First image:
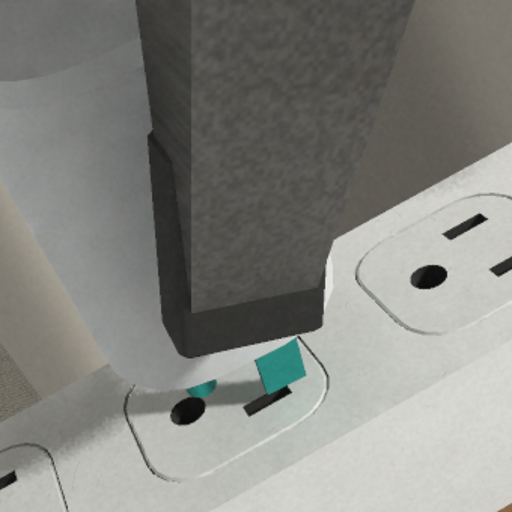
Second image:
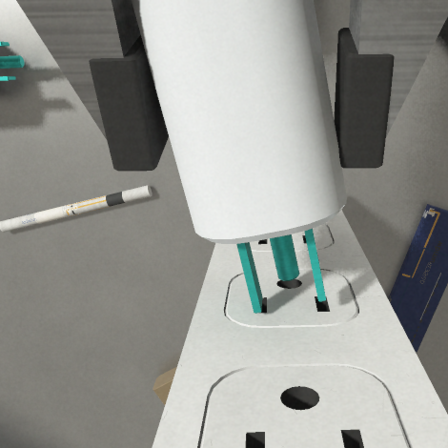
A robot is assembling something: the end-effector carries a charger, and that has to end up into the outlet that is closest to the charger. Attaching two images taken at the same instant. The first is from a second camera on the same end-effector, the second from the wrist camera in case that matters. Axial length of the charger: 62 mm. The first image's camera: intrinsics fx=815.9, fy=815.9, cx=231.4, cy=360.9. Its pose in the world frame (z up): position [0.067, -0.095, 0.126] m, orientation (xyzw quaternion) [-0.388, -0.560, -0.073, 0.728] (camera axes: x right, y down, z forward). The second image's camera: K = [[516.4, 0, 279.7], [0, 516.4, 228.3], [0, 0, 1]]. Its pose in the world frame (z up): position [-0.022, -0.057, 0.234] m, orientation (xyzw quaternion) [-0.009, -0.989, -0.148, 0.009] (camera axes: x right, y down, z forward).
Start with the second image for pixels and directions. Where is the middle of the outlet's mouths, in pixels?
[290, 294]
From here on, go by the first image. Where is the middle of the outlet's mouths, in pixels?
[221, 392]
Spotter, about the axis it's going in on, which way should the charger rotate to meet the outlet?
Counterclockwise
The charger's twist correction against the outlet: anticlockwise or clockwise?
The twist correction is anticlockwise.
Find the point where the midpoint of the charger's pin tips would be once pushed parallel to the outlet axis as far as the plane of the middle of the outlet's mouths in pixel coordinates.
[243, 381]
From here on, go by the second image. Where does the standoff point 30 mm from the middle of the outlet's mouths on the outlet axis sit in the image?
[289, 155]
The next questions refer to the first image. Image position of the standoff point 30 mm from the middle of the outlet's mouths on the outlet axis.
[143, 237]
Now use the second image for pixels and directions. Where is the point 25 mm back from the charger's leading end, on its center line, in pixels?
[264, 173]
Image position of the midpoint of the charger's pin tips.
[289, 289]
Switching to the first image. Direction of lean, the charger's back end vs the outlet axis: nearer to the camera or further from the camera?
Nearer
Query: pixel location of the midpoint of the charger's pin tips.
[237, 369]
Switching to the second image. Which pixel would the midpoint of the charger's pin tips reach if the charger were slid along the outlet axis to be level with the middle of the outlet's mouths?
[289, 301]
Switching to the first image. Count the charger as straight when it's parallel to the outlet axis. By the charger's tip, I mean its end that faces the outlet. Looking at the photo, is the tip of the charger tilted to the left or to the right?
To the left.
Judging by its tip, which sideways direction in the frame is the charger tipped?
Left
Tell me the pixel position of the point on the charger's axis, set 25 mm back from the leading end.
[194, 254]
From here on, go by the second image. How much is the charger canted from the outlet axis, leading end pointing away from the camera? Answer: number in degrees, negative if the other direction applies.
2.3
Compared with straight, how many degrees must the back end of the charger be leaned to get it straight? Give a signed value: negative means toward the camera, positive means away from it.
+2.3°
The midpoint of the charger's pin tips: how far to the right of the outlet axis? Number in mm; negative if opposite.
-0.1
